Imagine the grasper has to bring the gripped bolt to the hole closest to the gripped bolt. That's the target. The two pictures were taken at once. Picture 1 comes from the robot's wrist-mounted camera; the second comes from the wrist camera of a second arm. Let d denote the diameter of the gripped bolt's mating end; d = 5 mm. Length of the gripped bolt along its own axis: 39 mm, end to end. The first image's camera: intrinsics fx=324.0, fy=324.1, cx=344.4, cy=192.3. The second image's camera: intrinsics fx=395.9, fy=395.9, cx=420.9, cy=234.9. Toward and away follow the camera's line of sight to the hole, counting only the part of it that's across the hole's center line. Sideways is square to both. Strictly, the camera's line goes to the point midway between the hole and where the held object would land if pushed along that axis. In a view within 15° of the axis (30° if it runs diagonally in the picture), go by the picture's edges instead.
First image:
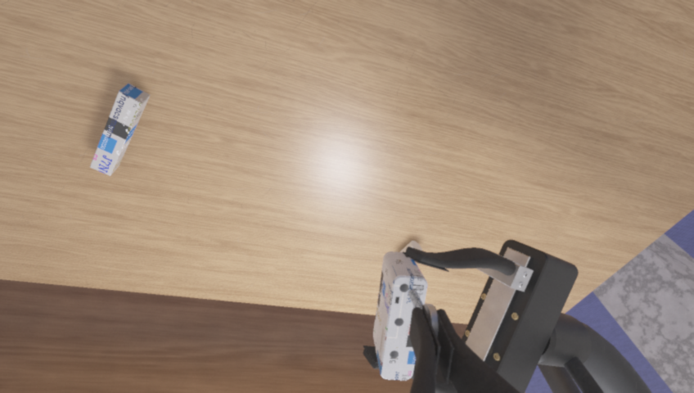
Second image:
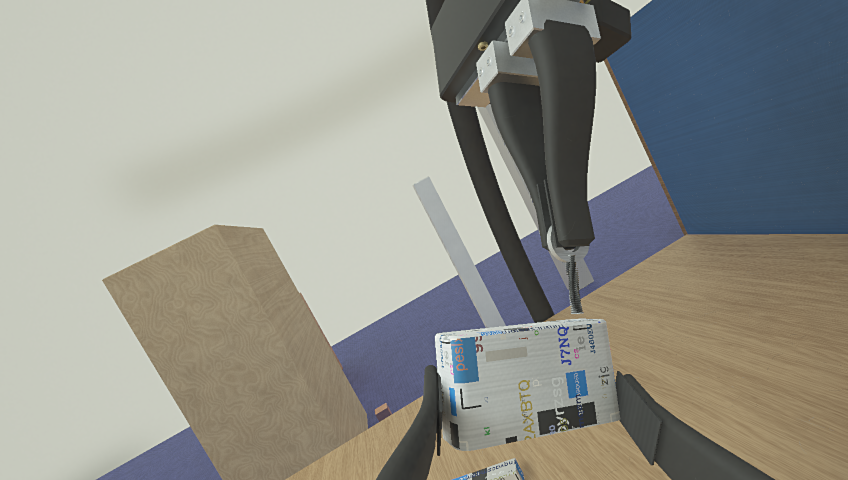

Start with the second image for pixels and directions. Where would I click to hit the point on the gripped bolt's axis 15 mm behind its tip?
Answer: (572, 276)
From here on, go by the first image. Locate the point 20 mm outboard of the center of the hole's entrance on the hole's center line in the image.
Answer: (412, 307)
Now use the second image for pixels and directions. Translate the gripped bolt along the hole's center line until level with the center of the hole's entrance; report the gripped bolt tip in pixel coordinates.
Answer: (578, 320)
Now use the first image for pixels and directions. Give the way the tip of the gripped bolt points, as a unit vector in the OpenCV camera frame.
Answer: [-0.03, -0.18, 0.98]
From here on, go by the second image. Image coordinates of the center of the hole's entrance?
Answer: (574, 320)
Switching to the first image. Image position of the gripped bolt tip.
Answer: (412, 293)
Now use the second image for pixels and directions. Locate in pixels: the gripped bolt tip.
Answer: (577, 313)
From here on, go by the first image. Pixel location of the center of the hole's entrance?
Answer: (404, 288)
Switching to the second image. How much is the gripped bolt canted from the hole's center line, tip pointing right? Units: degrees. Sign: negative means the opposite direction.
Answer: -1
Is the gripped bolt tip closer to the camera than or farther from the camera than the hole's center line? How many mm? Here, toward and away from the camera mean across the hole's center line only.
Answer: 4 mm closer
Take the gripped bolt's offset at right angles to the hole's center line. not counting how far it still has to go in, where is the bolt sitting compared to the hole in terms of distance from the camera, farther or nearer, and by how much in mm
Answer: nearer, 4 mm
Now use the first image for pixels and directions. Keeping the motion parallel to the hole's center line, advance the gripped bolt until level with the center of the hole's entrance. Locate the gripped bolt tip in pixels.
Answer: (411, 290)
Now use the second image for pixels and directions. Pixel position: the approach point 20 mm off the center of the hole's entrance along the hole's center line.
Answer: (567, 271)
